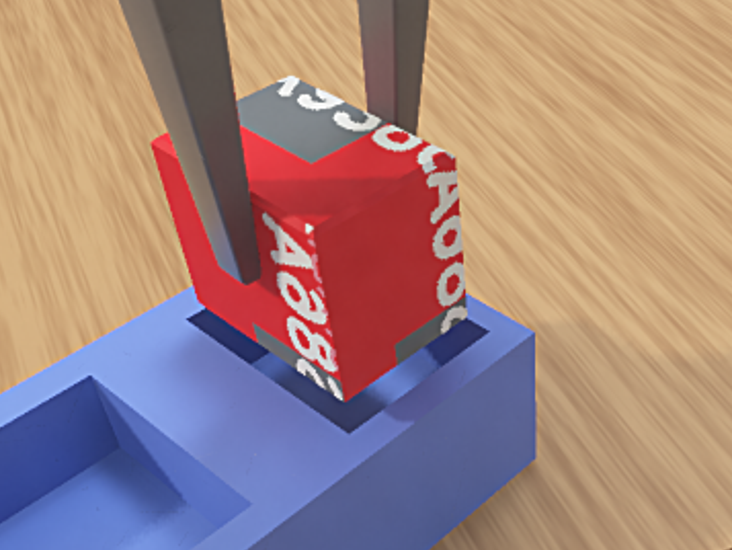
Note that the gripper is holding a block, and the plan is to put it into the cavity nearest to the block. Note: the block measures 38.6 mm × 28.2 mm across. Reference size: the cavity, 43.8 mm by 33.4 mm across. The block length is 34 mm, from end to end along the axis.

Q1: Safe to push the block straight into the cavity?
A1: Yes. It's lined up and straight, so slide it straight in.

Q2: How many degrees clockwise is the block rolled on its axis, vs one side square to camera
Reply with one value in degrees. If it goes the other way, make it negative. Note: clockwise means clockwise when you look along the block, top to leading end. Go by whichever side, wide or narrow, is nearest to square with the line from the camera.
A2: -34

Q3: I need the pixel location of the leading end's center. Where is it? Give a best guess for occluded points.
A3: [332, 313]

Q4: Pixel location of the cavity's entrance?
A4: [337, 325]

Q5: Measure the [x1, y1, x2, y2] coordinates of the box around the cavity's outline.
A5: [185, 236, 490, 434]

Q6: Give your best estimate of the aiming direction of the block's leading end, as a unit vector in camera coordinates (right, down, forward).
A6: [-0.01, 0.72, 0.70]

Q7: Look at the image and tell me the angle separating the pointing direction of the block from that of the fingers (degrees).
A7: 5°

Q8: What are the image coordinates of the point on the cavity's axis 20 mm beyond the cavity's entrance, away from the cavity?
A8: [320, 234]

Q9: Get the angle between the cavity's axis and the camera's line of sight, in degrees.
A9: 50°

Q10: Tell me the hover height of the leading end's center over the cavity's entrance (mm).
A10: 4 mm

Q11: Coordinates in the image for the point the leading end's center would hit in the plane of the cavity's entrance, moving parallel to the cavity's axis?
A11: [336, 330]
